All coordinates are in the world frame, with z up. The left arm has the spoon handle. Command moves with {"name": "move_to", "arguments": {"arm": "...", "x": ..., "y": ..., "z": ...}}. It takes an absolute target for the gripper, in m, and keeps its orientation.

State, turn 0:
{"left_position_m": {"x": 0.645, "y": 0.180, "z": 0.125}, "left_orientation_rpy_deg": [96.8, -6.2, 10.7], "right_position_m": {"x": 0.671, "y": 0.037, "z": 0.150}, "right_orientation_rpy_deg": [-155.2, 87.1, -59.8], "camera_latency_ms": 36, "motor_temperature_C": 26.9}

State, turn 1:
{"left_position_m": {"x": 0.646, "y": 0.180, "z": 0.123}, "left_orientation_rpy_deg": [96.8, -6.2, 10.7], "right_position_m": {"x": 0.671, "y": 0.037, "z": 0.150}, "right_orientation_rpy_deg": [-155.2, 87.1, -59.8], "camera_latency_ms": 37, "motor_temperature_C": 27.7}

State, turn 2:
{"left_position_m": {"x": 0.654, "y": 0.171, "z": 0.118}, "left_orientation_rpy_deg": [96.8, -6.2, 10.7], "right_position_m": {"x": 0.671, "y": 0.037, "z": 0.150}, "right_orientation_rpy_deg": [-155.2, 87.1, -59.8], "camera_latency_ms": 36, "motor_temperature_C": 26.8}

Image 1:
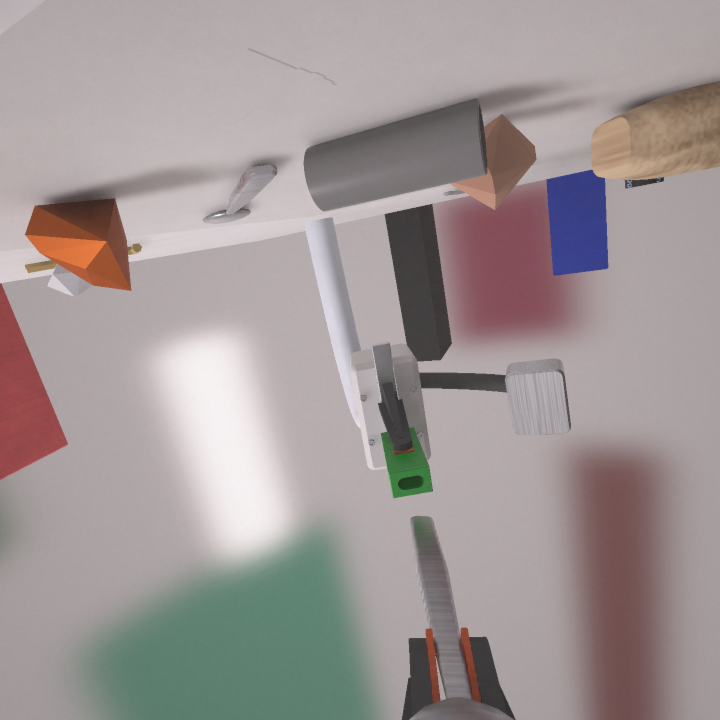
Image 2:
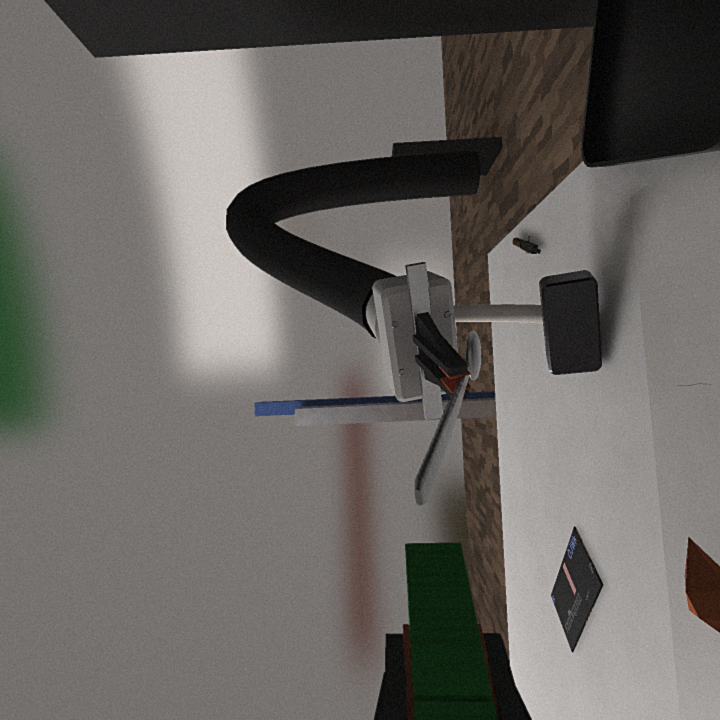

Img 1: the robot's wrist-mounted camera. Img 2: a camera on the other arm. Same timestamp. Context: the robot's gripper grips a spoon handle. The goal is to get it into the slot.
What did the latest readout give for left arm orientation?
[96.8, -6.2, 10.7]
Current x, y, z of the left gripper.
{"x": 0.654, "y": 0.171, "z": 0.118}
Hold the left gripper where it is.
{"name": "move_to", "arguments": {"arm": "left", "x": 0.654, "y": 0.171, "z": 0.118}}
